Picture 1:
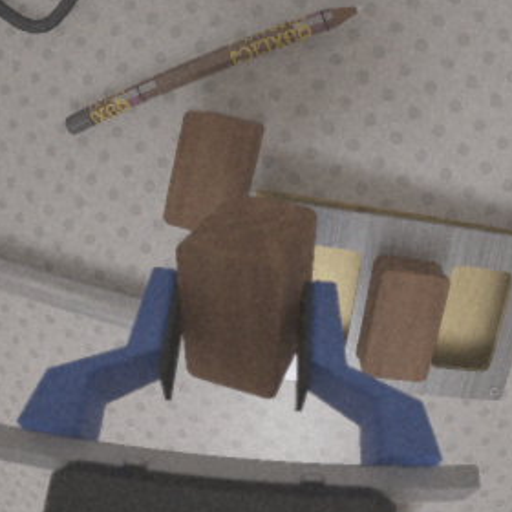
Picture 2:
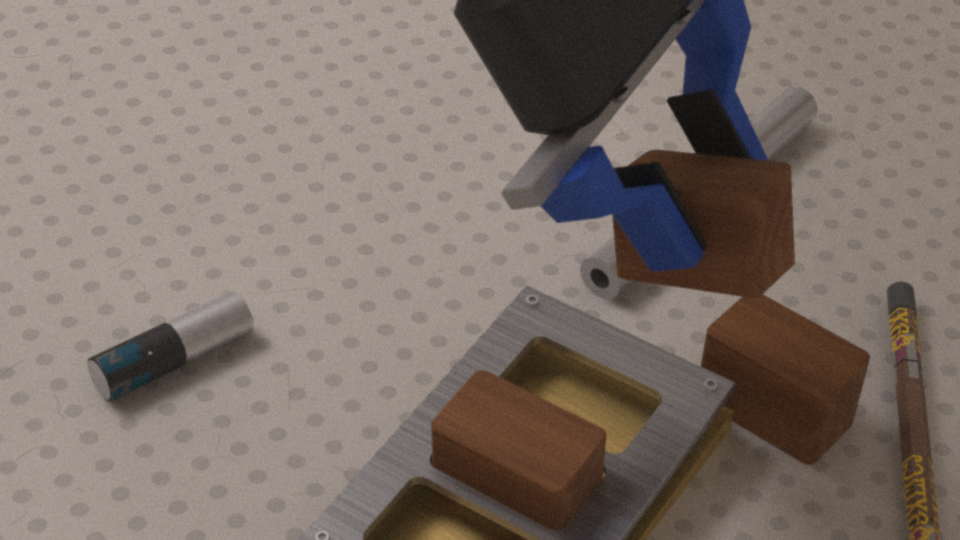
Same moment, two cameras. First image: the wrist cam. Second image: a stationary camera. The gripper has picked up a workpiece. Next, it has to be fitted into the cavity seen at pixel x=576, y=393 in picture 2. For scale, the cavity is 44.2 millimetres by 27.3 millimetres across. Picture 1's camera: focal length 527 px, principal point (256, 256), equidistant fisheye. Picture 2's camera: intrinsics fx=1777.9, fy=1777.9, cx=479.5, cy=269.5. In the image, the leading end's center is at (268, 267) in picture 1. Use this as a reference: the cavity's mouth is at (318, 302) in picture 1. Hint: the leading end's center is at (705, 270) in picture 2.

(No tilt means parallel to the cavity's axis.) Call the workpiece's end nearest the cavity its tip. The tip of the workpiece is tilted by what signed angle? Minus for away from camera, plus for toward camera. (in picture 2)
+22°
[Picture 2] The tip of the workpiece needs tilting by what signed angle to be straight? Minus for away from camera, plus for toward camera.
-22°
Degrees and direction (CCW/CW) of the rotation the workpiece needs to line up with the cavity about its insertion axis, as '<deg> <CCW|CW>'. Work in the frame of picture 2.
2 CW
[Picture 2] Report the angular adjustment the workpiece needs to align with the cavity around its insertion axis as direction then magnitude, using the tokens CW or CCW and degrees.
CW 2
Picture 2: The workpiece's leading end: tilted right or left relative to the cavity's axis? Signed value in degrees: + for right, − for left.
+9
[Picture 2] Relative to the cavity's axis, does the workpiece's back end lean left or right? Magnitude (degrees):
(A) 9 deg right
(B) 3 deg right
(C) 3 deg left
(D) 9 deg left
D
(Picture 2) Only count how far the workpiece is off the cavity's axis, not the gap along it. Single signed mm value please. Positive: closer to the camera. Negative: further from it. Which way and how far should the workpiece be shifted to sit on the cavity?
6.5
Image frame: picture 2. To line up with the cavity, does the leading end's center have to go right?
No
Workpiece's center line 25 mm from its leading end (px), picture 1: (233, 320)
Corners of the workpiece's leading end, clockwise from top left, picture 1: (226, 192), (316, 209), (305, 333), (229, 314)
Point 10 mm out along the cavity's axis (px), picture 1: (319, 312)
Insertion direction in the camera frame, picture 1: [0.08, -0.27, 0.96]
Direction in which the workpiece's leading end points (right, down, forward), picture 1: [0.36, -0.50, 0.79]
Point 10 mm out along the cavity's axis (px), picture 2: (578, 370)
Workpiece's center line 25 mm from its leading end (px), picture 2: (700, 183)
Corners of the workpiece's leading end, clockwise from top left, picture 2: (616, 278), (658, 244), (796, 262), (757, 298)
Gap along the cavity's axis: 48.0 mm
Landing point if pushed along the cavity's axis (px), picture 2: (690, 387)
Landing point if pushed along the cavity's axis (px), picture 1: (275, 228)
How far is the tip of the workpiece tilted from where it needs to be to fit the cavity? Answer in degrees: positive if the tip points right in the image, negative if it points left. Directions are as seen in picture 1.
+17°
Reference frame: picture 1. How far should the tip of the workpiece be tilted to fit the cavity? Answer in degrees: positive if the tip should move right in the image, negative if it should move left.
-17°
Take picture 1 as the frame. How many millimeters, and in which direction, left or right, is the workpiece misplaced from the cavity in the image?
16.3 mm, left
